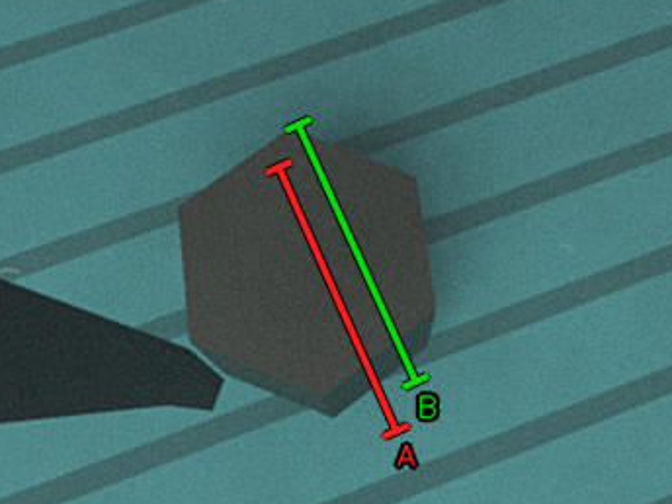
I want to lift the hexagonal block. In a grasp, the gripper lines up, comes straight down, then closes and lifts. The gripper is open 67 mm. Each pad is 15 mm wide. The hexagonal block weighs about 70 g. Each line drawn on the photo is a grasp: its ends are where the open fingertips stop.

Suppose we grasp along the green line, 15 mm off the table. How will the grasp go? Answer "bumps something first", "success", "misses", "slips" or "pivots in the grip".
success
